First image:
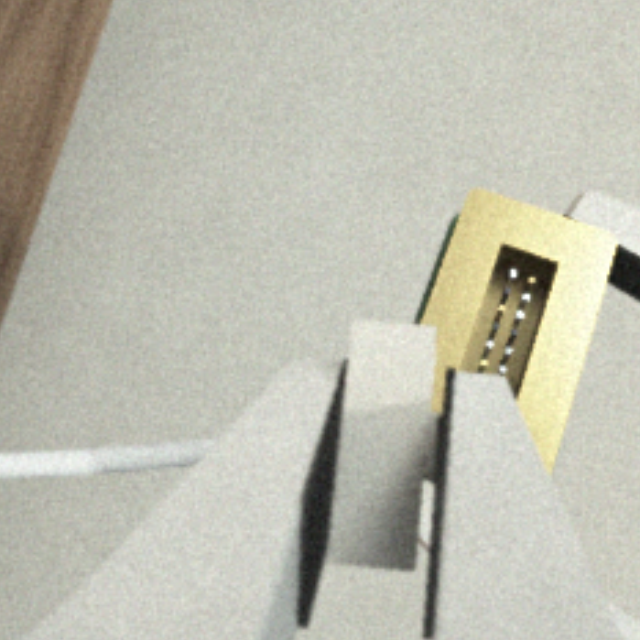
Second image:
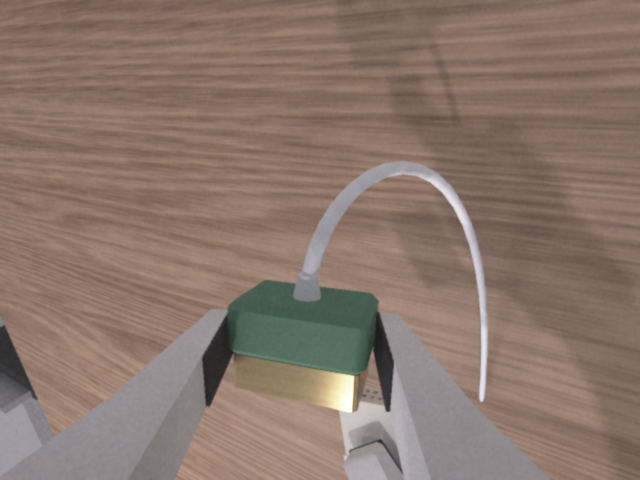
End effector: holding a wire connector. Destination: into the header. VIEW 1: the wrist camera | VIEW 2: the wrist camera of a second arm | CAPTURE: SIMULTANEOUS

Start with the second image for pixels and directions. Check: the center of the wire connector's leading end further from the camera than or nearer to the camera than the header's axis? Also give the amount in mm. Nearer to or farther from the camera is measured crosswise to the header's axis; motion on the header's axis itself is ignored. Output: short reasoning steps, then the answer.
The second image: leading end at (373, 394), header at (303, 378)
The first image: leading end at (395, 439), header at (507, 326)
Let g be the gap along the axis, d the offset away from the second image's camera, and s the offset to the right in the second image
s ≈ 20.1 mm
In the second image it looks 3.9 mm out along the axis: 0.86 g - 0.51 d + 0.05 s = 3.9
In the first image it looks -6.0 mm across the axis (right is positive): -1.0 d - 0.07 s = -6.0
Solving: g = 6.1 mm, d = 4.6 mm
Answer: Further, 4.6 mm
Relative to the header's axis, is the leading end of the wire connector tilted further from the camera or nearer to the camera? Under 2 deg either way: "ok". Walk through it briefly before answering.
Leading end at (373, 394)
10 mm back along its center line: (378, 425)
If it were straight, that would be at (371, 425)
The difference has a component of 0.5 px nearer to the camera
At about 2.27 px/mm, that's 0.5 / 2.27 = 0.2 mm
Its tail end leans asin(0.2 / 10) = 1° that way, so its leading end points further from the camera
Answer: ok
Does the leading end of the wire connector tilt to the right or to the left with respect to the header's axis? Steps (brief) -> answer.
Leading end at (373, 394)
10 mm back along its center line: (378, 425)
If it were straight, that would be at (371, 425)
The difference has a component of 6.7 px to the right
At about 3.42 px/mm, that's 6.7 / 3.42 = 2.0 mm
Its tail end leans asin(2.0 / 10) = 12° that way, so its leading end points to the left
Answer: Left
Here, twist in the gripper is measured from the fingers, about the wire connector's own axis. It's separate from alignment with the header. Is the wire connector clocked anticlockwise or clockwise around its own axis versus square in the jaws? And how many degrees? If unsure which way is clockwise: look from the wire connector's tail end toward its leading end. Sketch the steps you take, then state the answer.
Across its leading end, its midline runs from (342, 389) to (408, 400)
Square in the fingers, that would run from (342, 389) to (408, 400)
So it's rolled about 0°
Answer: 0 deg
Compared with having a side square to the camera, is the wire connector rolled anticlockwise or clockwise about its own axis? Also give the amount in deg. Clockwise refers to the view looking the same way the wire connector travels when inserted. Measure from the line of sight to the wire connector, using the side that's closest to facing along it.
Anticlockwise, 26 deg
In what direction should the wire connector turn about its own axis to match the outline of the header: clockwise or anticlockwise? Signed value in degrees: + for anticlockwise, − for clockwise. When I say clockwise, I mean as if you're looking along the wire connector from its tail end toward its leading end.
-14
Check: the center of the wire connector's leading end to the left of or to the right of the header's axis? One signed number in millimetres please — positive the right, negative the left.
20.1
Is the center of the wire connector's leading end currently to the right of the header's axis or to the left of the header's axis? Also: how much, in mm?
Right, 20.1 mm
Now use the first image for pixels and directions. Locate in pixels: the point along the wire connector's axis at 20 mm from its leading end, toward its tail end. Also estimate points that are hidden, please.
(383, 441)
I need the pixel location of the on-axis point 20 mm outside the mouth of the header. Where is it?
(531, 274)
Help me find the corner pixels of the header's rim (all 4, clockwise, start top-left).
(501, 242), (560, 262), (512, 415), (450, 393)
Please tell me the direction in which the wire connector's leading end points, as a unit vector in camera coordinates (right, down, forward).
[0.00, 0.24, 0.97]
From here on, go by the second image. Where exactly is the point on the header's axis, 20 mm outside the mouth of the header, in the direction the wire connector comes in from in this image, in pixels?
(301, 441)
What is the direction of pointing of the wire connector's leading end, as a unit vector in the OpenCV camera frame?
[-0.15, -0.98, -0.14]
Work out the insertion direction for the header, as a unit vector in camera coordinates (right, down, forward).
[0.04, -0.98, -0.18]
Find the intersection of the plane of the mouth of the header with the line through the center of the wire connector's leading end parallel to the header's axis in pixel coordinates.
(375, 375)
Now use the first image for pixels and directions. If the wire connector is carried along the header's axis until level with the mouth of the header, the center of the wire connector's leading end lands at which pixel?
(393, 448)
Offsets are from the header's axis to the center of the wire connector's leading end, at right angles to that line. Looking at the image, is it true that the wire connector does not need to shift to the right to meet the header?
No
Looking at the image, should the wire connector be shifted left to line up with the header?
No
